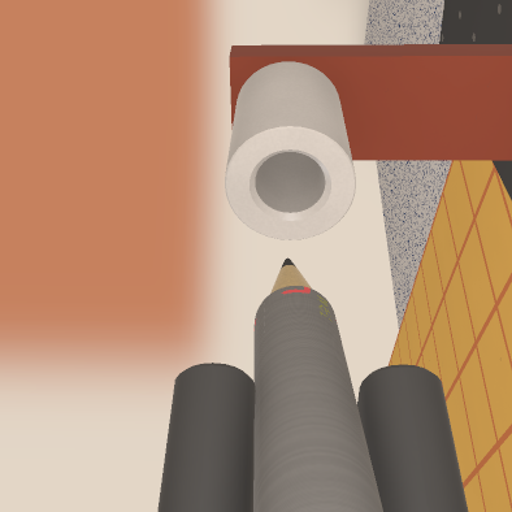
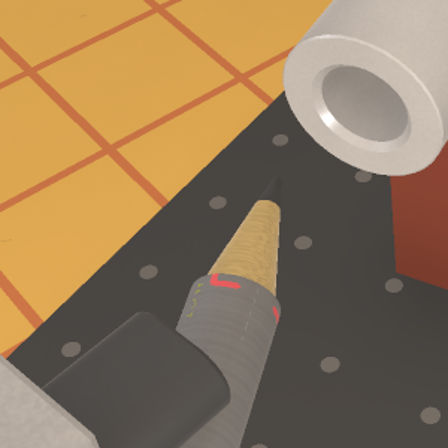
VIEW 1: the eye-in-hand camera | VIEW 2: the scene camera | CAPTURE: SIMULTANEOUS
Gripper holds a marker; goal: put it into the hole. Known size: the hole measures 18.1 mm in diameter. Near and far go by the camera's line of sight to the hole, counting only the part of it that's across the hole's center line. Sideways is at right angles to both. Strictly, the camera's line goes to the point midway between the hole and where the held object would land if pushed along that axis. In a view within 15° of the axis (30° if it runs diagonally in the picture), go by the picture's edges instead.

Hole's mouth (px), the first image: (290, 186)
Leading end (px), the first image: (287, 261)
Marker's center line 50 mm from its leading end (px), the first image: (305, 411)
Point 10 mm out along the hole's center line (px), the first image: (290, 208)
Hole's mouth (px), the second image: (360, 109)
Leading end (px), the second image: (277, 179)
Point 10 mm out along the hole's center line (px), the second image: (336, 143)
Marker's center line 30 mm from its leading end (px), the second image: (230, 318)
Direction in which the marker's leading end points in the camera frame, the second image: [0.15, -0.75, 0.65]
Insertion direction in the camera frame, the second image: [0.40, -0.67, 0.63]
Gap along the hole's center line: 23 mm
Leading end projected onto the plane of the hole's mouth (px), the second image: (337, 99)
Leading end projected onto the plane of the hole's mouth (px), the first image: (286, 202)
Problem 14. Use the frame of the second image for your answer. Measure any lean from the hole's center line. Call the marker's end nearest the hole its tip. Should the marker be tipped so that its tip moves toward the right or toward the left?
Its tip should move toward the right.
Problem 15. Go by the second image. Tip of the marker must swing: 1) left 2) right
2
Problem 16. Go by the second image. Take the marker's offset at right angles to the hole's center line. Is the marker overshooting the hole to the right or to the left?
left
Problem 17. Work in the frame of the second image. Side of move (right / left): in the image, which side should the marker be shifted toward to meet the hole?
Right
